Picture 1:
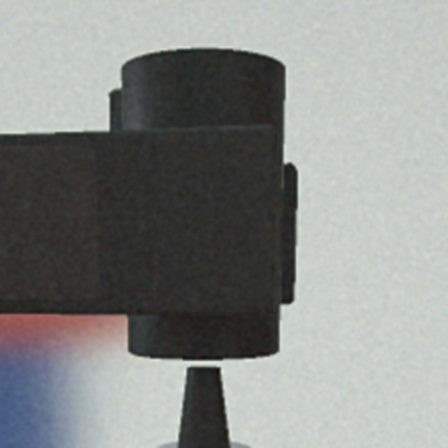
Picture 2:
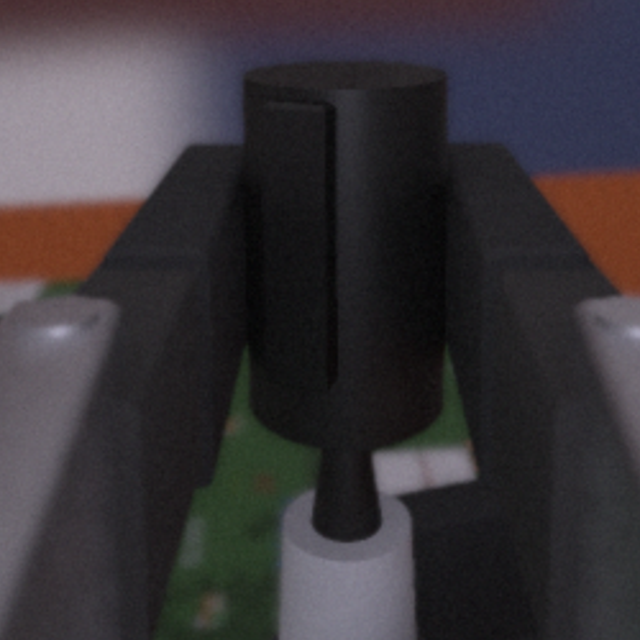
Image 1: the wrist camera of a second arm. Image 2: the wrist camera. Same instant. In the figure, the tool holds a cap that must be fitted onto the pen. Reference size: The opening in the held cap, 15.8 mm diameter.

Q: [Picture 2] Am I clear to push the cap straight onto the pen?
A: Yes. It's lined up and straight, so slide it straight on.
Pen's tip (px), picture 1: (203, 367)
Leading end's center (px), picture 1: (203, 352)
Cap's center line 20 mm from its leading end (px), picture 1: (203, 190)
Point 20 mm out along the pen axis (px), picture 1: (203, 207)
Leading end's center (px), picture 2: (346, 400)
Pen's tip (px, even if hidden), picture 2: (346, 419)
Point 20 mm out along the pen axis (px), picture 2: (345, 229)
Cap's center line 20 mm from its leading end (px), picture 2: (345, 209)
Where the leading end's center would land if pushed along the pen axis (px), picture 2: (346, 419)
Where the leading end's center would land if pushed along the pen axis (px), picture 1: (203, 367)
